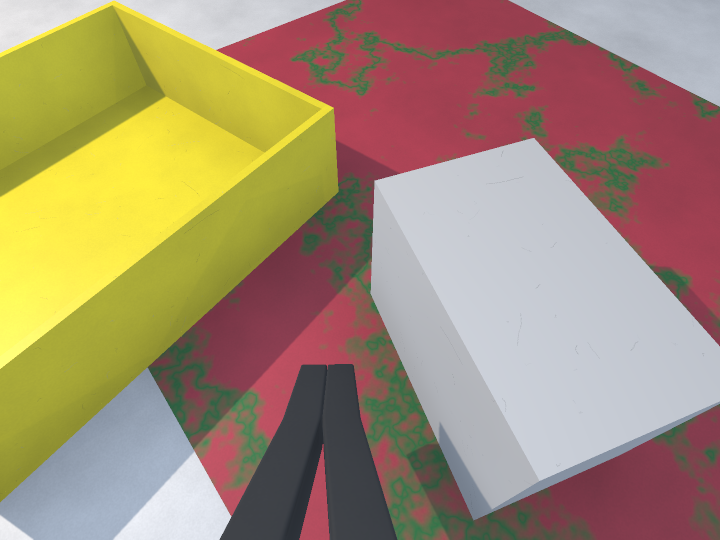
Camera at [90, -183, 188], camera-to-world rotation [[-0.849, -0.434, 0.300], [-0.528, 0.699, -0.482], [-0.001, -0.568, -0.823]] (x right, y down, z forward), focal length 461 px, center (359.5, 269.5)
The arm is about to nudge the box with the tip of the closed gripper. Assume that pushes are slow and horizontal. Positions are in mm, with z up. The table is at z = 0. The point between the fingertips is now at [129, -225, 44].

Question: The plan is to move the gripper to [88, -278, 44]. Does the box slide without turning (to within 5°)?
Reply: Yes

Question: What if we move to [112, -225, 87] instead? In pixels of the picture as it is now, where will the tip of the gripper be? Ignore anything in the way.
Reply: [374, 344]

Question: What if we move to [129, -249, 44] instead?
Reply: [365, 324]

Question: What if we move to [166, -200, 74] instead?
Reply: [155, 341]
